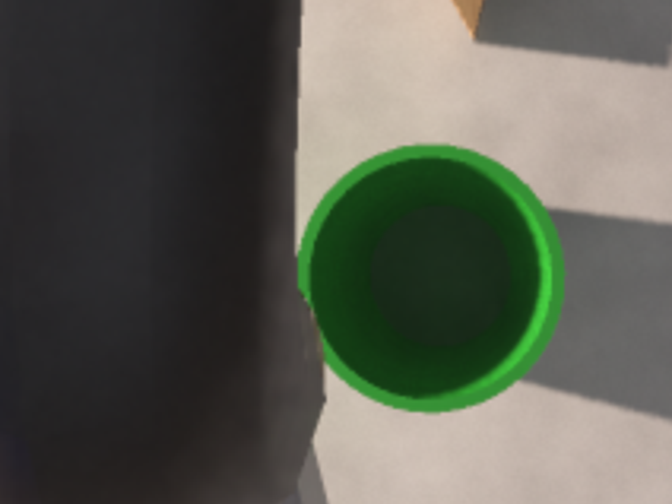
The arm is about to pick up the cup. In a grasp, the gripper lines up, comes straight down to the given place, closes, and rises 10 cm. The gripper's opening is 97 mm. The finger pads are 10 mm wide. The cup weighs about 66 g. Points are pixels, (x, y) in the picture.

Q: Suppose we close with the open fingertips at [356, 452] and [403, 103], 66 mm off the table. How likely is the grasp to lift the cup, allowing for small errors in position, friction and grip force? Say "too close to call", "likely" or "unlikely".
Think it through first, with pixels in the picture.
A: Way in: clear.
The fingers overlap it by 41 mm from their tips.
Width at the pads: 67 mm
Once gripped, the pads press on it about 20° from head-on.
Weight: about 66 g
Center of mass: [436, 276], 15 mm horizontally from the middle of where it's gripped
The pads can hold that.
Answer: likely
